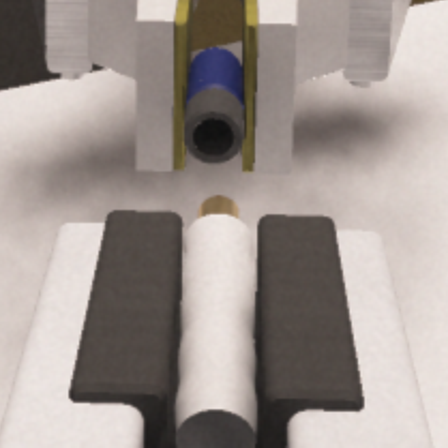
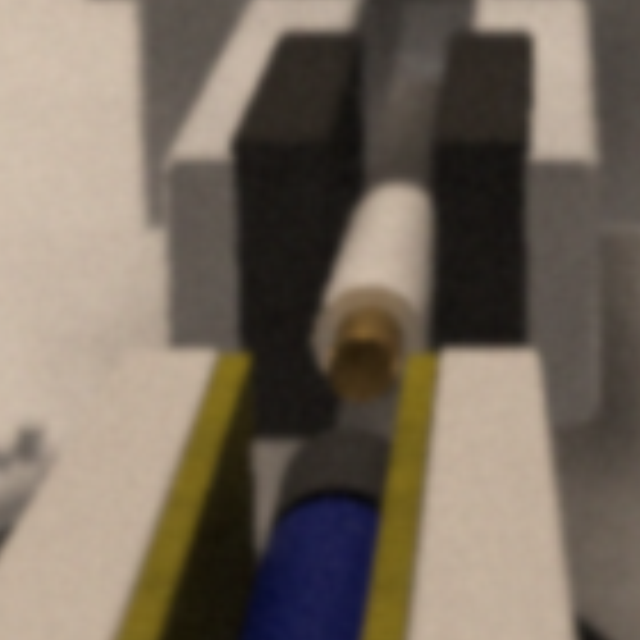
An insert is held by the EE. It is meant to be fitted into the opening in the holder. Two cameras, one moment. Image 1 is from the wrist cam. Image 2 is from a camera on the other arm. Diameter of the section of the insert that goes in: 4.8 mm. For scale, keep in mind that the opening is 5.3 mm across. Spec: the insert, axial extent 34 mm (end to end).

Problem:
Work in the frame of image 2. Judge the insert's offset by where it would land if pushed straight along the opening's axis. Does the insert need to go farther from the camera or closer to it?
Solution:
Closer to the camera, by 1.3 mm.
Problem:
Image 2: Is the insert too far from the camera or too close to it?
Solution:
Too far from the camera, by 1.3 mm.
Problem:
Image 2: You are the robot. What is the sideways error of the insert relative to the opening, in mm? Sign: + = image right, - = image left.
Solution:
-0.7 mm
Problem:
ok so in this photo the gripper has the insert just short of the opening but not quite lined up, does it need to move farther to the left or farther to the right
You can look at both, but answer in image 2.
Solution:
farther to the right
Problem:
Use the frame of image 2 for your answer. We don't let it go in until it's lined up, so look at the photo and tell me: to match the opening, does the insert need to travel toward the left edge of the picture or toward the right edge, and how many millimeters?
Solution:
Toward the right edge, 0.7 mm
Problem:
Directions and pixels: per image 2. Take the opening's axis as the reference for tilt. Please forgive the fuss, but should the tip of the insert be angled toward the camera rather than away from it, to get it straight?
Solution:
No
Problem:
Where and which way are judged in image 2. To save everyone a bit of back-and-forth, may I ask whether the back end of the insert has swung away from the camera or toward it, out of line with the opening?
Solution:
Away
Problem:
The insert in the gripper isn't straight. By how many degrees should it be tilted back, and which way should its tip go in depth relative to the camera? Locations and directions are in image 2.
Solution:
6°, tip away from the camera
